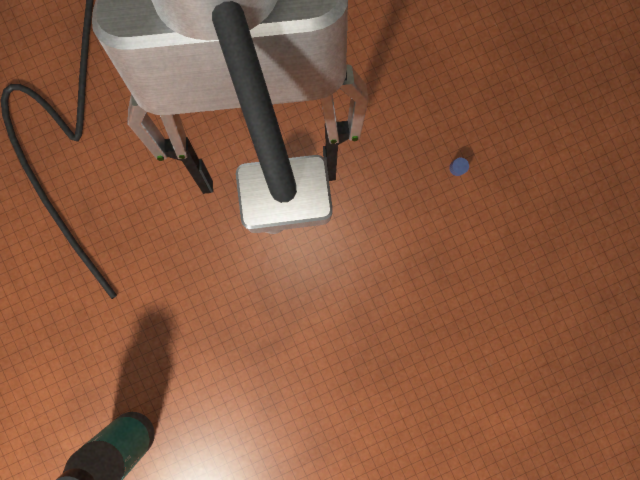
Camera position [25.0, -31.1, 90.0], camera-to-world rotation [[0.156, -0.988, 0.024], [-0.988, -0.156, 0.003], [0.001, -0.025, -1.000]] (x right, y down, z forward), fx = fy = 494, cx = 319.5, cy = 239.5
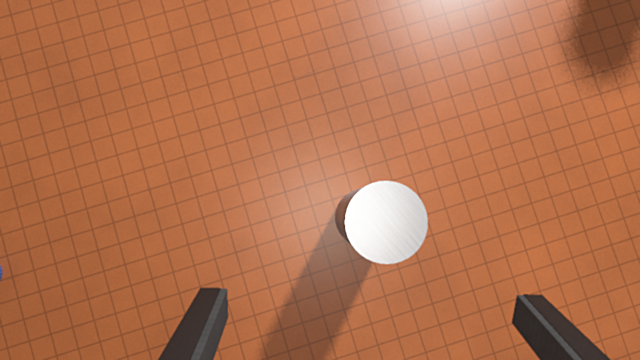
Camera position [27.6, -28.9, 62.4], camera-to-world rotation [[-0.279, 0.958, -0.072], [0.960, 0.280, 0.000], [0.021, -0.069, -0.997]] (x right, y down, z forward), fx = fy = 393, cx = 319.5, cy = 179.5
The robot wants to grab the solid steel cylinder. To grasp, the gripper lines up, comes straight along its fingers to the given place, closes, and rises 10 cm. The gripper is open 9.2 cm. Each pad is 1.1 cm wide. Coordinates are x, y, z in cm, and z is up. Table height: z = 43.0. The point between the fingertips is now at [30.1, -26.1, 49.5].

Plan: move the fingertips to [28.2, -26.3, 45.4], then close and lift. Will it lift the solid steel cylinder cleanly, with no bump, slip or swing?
Yes.
